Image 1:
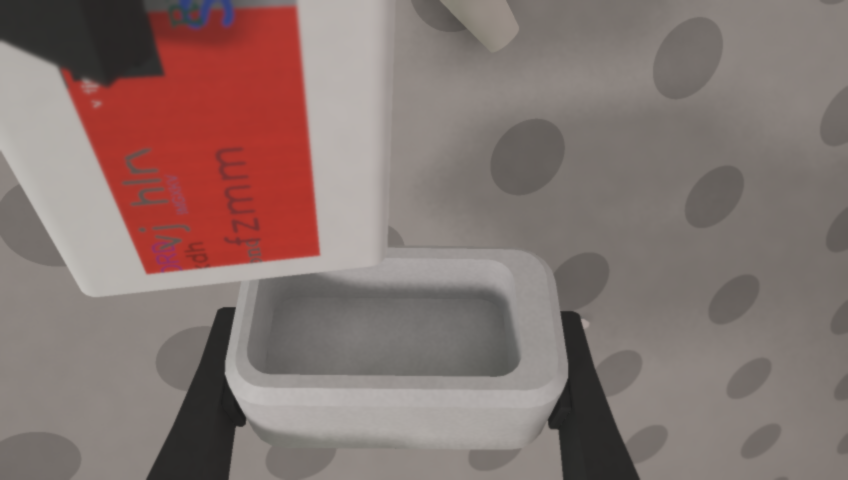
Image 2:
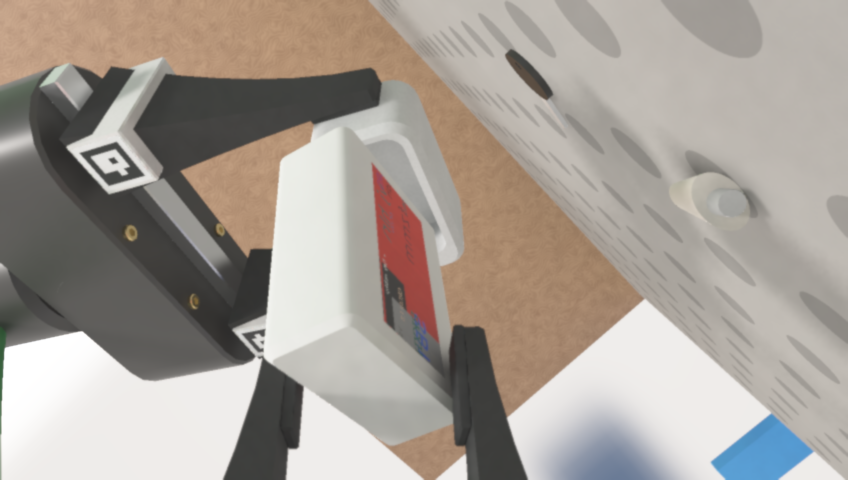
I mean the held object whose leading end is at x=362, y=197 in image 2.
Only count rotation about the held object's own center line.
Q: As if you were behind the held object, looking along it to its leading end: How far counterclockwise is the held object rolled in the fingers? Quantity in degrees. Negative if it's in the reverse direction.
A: 32

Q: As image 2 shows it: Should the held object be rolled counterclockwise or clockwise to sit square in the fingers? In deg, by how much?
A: Clockwise, 32 degrees

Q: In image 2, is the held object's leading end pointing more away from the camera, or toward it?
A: Away
